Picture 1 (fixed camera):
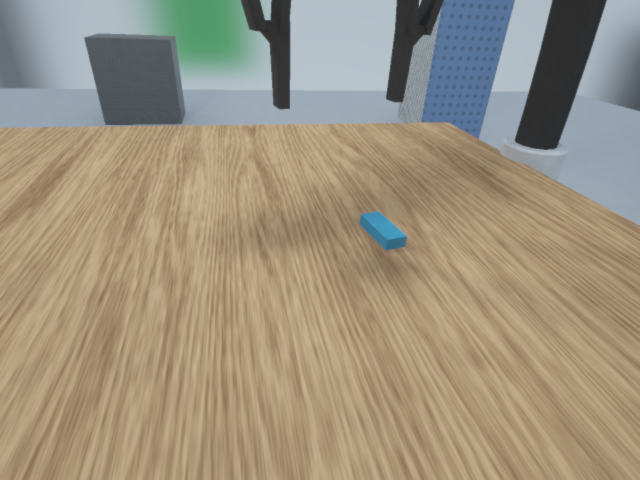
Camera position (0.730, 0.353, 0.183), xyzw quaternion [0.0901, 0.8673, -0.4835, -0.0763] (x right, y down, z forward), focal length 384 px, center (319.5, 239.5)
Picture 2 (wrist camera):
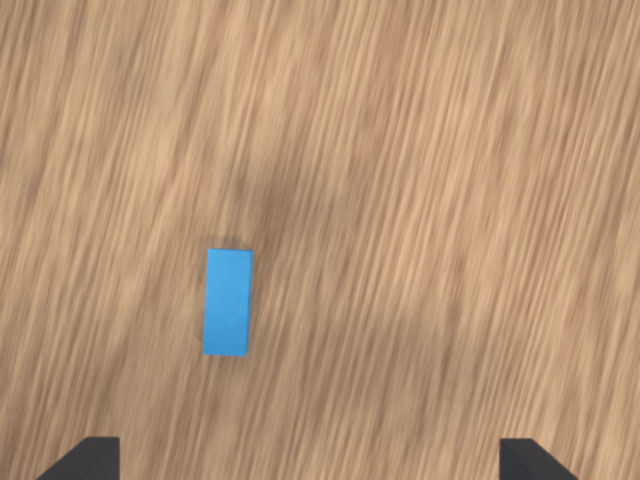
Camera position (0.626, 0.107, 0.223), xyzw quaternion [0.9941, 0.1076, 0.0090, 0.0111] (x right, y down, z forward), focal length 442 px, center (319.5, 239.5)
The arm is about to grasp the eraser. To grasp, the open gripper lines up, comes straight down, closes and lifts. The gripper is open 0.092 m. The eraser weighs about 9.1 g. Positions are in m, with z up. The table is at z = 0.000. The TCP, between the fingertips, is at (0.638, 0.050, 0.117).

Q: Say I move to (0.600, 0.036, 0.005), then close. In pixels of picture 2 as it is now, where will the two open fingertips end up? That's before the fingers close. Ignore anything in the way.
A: (136, 357) and (322, 358)

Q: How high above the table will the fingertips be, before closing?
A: 0.005 m

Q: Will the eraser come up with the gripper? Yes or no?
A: Yes
